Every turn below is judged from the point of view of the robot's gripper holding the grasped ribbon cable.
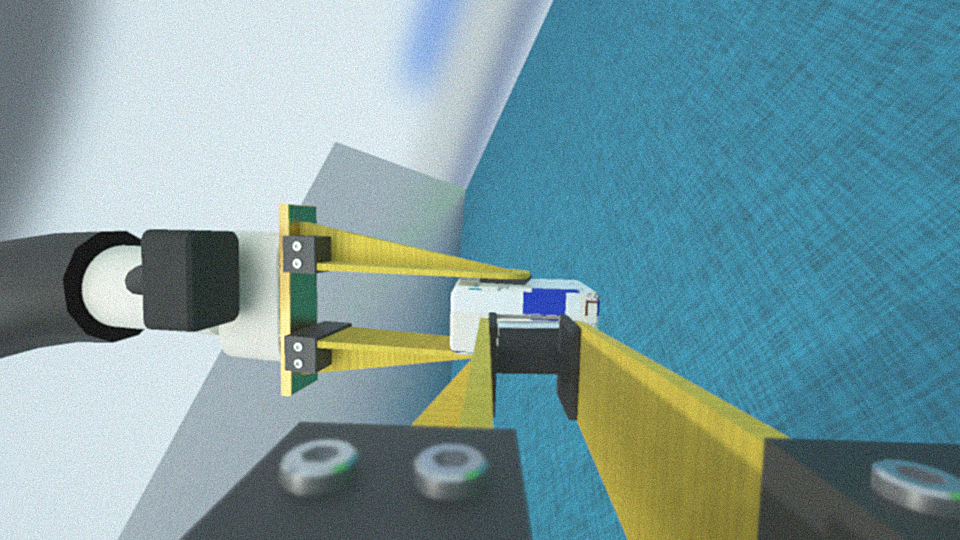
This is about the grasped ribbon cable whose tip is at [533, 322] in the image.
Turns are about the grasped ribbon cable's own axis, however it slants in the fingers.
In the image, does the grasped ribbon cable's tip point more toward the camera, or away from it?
Away
